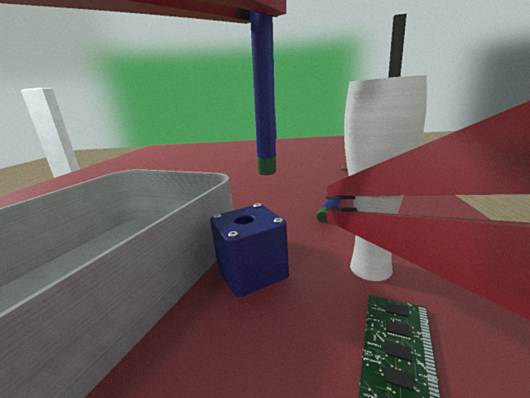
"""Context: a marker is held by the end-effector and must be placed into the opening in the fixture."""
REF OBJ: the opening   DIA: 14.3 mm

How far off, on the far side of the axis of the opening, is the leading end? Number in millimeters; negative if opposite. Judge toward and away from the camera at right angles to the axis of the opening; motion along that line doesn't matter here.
+7.6
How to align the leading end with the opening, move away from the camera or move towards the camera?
Towards
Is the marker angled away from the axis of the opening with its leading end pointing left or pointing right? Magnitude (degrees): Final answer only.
Left, 2°
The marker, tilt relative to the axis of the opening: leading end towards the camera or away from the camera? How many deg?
Away, 2°
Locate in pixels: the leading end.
[267, 172]
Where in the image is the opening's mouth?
[244, 219]
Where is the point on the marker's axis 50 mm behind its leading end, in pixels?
[264, 95]
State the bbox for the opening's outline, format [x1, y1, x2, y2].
[234, 214, 254, 223]
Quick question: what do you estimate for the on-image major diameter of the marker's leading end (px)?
16 px
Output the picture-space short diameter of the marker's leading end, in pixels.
5 px
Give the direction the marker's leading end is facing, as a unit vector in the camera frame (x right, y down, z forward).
[0.03, 0.92, 0.39]
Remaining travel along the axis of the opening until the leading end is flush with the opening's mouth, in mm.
30.0 mm
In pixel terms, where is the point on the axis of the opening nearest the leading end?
[239, 178]
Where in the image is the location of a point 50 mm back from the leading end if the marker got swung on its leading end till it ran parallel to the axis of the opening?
[261, 95]
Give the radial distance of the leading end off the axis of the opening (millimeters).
20.5 mm
